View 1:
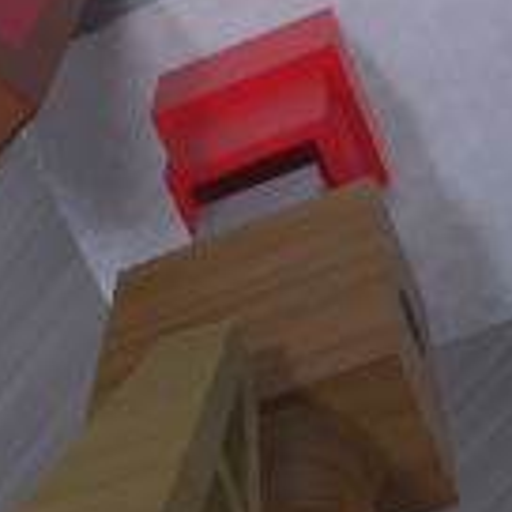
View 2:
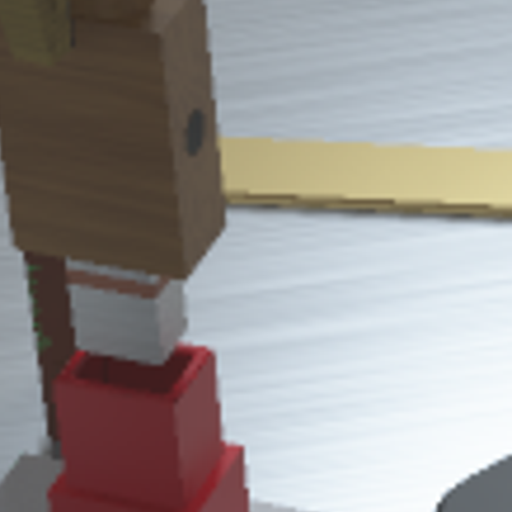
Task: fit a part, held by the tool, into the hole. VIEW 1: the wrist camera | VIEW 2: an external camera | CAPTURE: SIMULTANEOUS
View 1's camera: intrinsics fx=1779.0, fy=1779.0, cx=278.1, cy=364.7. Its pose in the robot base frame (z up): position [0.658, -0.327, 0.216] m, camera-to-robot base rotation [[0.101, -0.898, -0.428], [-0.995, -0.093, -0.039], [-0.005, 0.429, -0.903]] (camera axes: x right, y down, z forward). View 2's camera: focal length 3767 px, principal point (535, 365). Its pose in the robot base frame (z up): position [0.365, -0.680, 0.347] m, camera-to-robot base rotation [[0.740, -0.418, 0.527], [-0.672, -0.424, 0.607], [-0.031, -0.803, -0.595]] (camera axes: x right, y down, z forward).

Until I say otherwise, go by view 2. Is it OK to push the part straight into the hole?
Yes. It's lined up and straight, so push it straight in.
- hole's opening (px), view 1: (269, 206)
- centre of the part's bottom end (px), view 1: (273, 220)
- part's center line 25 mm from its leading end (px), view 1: (271, 321)
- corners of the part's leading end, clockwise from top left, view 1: (202, 207), (314, 163), (343, 232), (232, 274)
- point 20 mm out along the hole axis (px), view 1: (267, 281)
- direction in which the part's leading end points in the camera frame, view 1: [0.00, -0.43, 0.90]
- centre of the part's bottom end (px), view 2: (132, 341)
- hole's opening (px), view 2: (133, 363)
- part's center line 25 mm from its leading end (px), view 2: (114, 186)
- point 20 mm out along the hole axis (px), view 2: (119, 241)
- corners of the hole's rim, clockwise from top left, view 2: (102, 335), (194, 352), (166, 393), (72, 374)
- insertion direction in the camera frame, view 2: [0.03, 0.80, 0.59]
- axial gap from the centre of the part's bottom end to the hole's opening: 4.0 mm
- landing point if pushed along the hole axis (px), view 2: (135, 364)
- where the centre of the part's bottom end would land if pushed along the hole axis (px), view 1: (273, 206)
